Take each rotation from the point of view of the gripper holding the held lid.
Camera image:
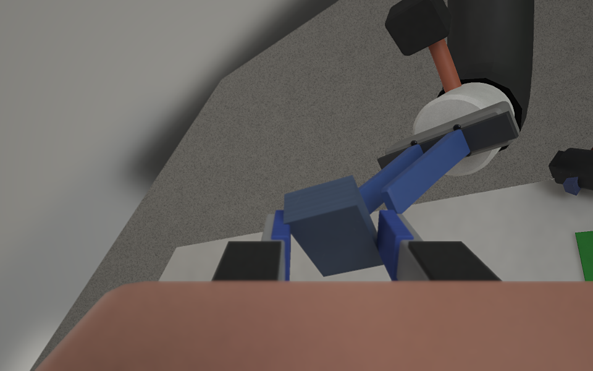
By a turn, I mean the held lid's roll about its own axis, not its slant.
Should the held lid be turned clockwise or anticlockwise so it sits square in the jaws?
Clockwise

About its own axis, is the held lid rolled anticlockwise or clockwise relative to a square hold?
Anticlockwise
